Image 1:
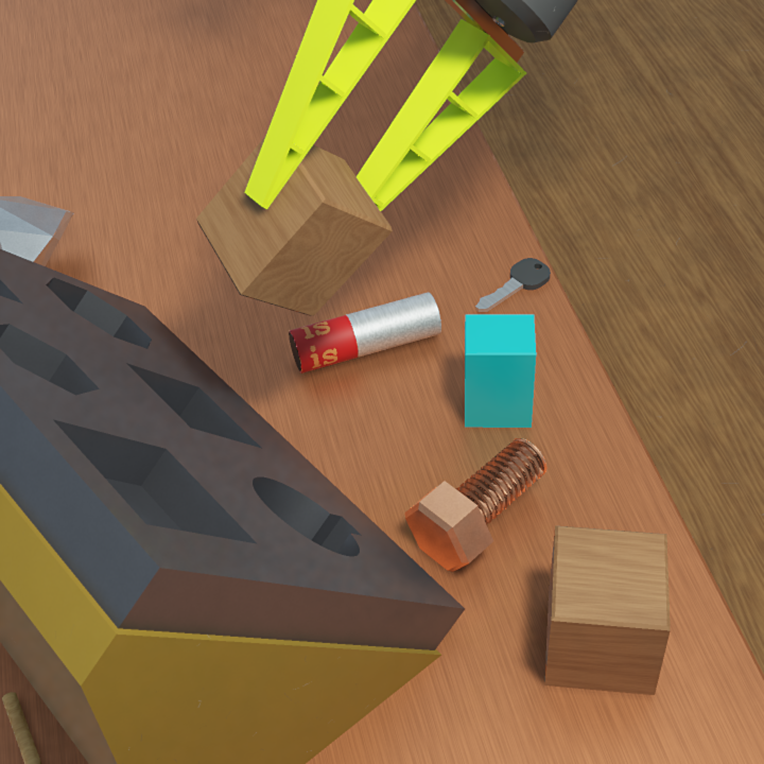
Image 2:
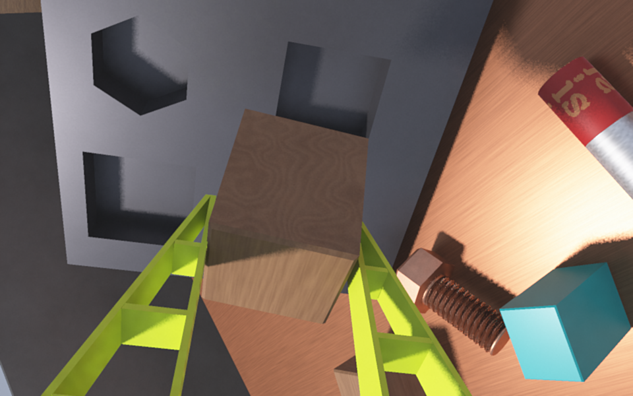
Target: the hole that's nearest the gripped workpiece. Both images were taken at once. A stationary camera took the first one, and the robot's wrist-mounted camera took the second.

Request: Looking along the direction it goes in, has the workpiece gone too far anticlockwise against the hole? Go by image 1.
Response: No
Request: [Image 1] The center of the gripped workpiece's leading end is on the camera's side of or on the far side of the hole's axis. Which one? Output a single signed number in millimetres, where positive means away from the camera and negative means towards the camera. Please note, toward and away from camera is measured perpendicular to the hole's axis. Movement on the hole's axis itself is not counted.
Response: -12
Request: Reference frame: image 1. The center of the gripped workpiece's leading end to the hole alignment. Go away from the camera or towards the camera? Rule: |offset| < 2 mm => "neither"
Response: away
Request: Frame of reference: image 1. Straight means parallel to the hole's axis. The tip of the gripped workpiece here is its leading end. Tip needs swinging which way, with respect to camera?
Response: Toward the camera.
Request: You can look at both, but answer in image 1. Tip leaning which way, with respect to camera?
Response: Away from the camera.
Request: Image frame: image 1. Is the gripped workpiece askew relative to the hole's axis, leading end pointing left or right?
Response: left
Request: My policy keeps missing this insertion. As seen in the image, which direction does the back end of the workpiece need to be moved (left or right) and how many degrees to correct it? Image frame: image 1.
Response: Left, 7 degrees
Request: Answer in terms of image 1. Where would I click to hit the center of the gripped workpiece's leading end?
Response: [253, 269]
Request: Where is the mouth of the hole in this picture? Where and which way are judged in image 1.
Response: [195, 406]
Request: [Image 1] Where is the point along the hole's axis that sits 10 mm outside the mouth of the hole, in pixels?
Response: [208, 386]
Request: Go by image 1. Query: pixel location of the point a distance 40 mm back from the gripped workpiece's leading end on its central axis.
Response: [320, 194]
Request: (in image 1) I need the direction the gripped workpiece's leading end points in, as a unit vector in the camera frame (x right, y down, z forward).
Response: [-0.65, 0.66, 0.37]
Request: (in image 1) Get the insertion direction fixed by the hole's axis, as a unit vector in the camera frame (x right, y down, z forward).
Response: [-0.57, 0.81, 0.14]
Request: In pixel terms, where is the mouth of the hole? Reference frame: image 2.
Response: [329, 99]
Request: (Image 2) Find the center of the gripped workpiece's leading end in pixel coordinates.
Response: [296, 163]
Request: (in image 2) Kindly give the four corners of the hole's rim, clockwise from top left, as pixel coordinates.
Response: [288, 41], [391, 59], [365, 149], [272, 135]
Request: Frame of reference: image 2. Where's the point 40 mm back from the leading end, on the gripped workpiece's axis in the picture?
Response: [277, 257]
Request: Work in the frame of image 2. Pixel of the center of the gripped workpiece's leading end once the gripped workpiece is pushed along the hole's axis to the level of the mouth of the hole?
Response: [294, 92]
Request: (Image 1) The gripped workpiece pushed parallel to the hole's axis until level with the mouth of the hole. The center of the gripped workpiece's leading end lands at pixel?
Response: [168, 397]
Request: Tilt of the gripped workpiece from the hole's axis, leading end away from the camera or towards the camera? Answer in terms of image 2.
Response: towards
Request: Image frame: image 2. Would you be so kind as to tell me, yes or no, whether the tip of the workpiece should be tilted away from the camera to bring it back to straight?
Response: Yes
